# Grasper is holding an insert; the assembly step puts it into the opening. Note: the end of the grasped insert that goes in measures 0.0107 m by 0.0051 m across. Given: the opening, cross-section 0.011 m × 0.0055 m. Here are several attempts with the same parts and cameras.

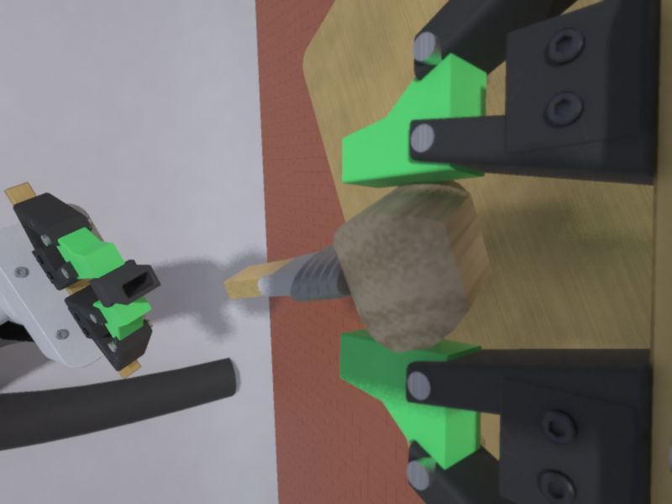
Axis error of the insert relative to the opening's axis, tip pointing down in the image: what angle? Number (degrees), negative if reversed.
8

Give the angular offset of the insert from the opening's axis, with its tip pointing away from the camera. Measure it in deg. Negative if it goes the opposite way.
-7

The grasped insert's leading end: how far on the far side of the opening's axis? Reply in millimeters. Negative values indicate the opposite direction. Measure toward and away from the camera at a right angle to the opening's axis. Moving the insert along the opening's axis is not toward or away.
-2.3
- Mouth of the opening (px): (139, 284)
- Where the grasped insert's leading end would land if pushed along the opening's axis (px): (133, 276)

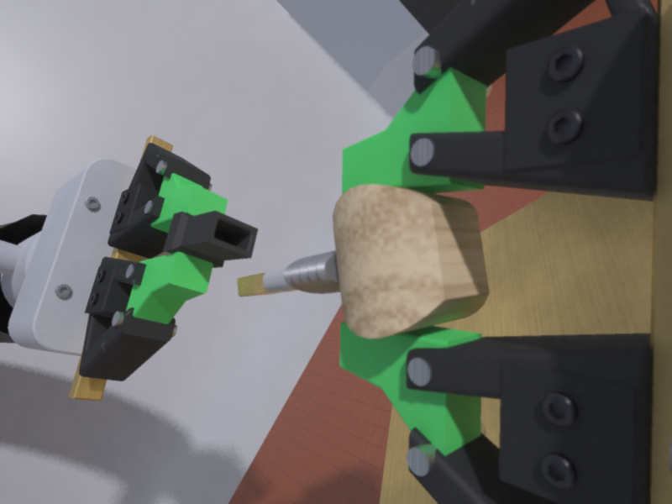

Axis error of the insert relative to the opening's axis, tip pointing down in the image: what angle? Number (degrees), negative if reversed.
5

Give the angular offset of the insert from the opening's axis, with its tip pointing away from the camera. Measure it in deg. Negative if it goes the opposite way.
-2

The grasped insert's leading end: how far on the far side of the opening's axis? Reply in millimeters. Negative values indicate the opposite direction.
1.4
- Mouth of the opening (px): (234, 234)
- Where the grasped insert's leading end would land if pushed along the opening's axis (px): (243, 286)

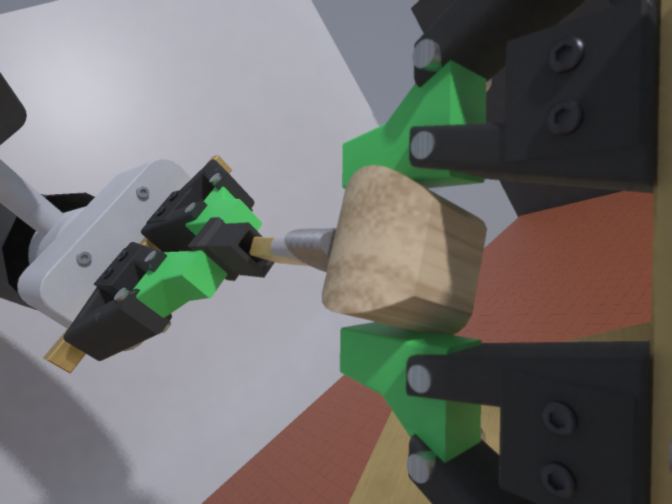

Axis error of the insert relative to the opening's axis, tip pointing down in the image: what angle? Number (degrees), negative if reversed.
-1

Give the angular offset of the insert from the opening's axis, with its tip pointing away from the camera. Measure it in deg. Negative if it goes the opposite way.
4

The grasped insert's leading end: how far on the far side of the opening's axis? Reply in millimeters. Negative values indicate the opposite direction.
-0.1
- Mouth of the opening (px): (256, 250)
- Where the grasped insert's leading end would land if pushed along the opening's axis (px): (256, 250)

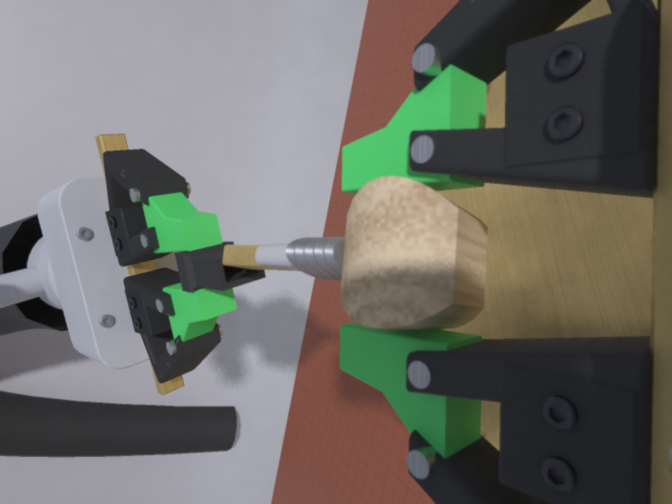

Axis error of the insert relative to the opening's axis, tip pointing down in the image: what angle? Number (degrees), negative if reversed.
2

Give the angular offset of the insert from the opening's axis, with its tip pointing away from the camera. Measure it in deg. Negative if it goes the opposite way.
-10

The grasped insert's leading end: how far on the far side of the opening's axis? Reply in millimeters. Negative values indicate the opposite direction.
-5.9
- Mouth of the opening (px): (242, 268)
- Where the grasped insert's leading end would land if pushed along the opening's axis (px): (225, 256)
